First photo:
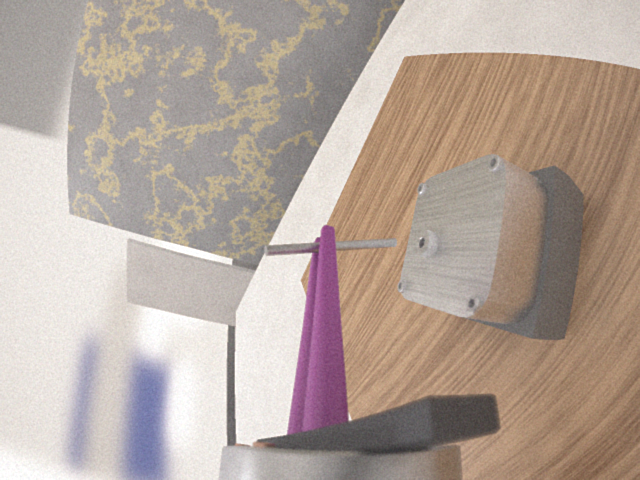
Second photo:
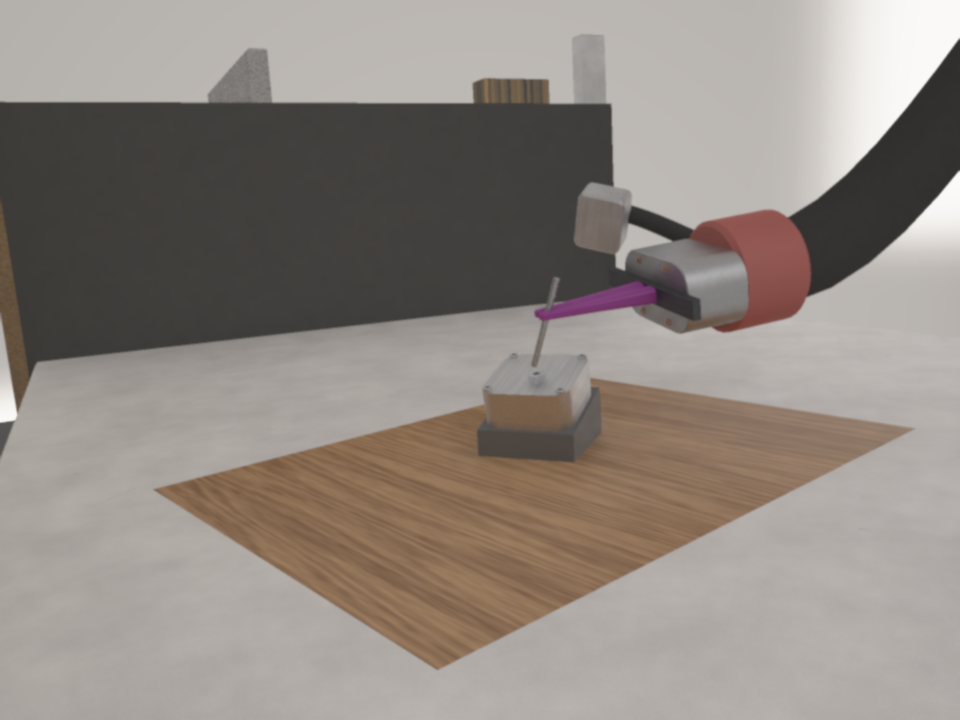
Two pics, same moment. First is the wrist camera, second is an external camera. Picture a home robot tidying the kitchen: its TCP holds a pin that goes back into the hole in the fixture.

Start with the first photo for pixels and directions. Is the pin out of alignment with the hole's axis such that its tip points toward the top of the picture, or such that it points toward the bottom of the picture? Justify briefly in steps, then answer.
Tip at (394, 242)
50 mm back along its center line: (287, 249)
If it were straight, that would be at (284, 212)
The difference has a component of 32.6 px toward the bottom of the picture
At about 2.57 px/mm, that's 32.6 / 2.57 = 12.7 mm
Its rear end leans asin(12.7 / 50) = 15° that way, so its tip points toward the top of the picture
=> up
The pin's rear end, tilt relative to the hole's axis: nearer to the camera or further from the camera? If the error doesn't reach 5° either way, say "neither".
nearer
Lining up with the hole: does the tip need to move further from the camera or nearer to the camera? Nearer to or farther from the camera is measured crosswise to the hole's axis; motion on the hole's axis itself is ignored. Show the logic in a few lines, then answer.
The first photo: tip at (394, 242), hole at (421, 242)
The second photo: tip at (533, 366), hole at (536, 373)
Let g be the gap along the axis, d the offset away from the first photo's camera, and s the offset downward in the first photo
s ≈ 3.2 mm
In the first photo it looks 11.8 mm out along the axis: 0.87 g + 0.49 d - 0.01 s = 11.8
In the second photo it looks 4.6 mm out along the axis: 0.92 g - 0.35 d - 0.19 s = 4.6
Solving: g = 8.9 mm, d = 8.4 mm
=> nearer
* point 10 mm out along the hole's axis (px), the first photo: (401, 236)
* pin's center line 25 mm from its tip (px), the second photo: (543, 329)
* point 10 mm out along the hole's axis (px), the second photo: (534, 359)
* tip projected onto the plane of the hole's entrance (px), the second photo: (535, 379)
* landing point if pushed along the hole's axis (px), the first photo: (411, 247)
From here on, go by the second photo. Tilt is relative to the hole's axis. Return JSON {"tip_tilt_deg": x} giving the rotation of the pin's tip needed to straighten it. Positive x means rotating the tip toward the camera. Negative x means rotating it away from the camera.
{"tip_tilt_deg": -7}
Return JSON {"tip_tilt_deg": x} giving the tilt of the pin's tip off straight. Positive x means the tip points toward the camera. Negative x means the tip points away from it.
{"tip_tilt_deg": 7}
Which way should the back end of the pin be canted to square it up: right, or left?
It should be canted left.
